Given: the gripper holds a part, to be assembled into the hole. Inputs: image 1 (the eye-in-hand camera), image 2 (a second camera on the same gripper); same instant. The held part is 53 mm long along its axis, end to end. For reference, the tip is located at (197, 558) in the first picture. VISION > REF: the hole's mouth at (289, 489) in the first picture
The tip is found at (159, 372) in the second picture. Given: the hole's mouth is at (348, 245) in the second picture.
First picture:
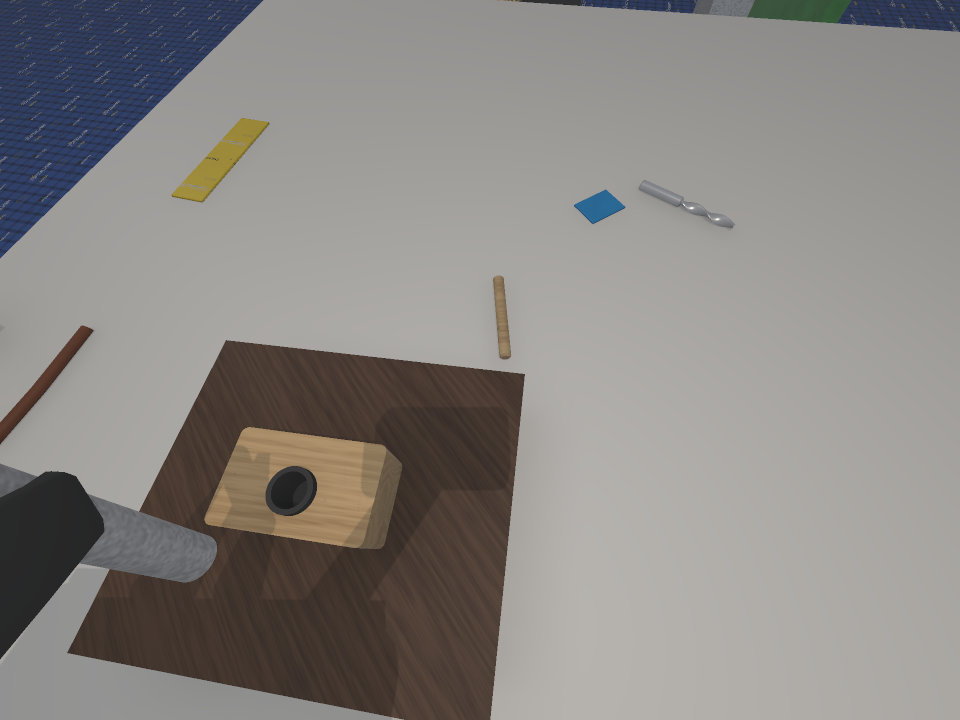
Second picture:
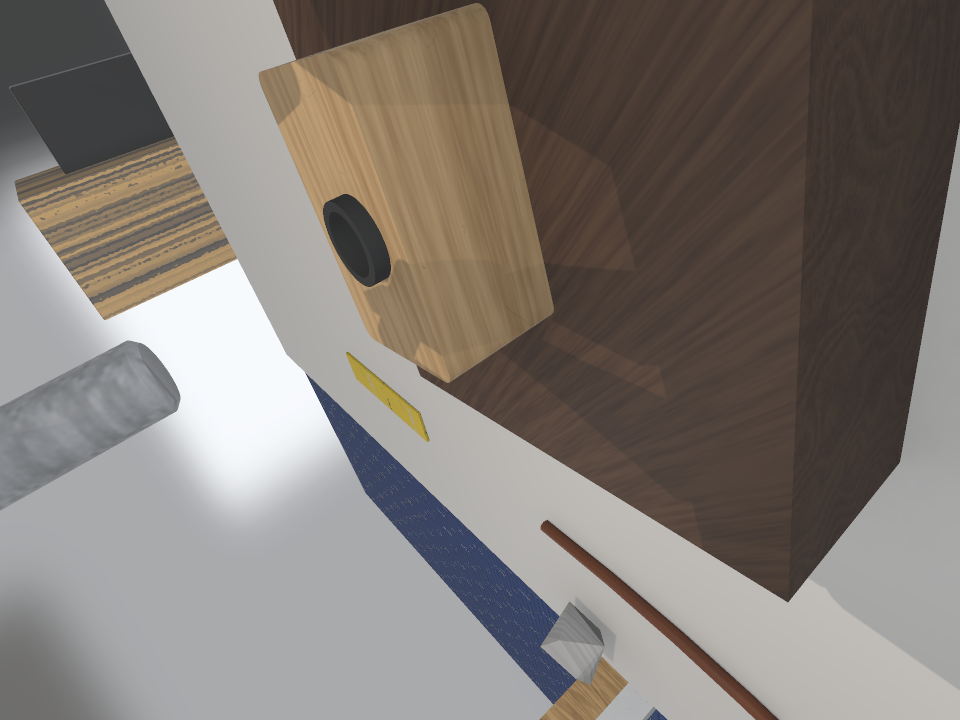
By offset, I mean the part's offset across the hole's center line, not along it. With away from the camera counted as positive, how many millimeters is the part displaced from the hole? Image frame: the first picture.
-3.1 mm
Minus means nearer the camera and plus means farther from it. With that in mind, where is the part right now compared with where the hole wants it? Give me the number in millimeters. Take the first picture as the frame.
-3.1 mm
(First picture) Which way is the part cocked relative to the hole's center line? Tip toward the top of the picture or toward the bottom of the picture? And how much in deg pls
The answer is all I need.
9 degrees down
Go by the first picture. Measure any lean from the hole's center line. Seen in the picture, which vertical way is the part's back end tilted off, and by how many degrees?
Up, 9°
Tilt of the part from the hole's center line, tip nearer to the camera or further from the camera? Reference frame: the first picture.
nearer
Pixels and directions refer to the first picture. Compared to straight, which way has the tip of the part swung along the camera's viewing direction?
Toward the camera
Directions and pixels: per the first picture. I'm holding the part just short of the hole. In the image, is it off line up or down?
down
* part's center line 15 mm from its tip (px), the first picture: (150, 546)
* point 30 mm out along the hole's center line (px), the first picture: (239, 473)
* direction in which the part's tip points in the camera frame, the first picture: [0.08, 0.59, 0.80]
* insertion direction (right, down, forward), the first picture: [0.03, 0.45, 0.89]
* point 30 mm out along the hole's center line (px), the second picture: (190, 324)
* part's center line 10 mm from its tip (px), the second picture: (80, 415)
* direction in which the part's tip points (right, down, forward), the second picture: [0.83, -0.51, 0.24]
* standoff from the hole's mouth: 36.9 mm
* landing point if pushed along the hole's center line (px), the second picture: (400, 247)
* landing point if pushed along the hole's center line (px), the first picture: (274, 558)
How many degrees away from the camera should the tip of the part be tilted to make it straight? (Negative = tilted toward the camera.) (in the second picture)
10°
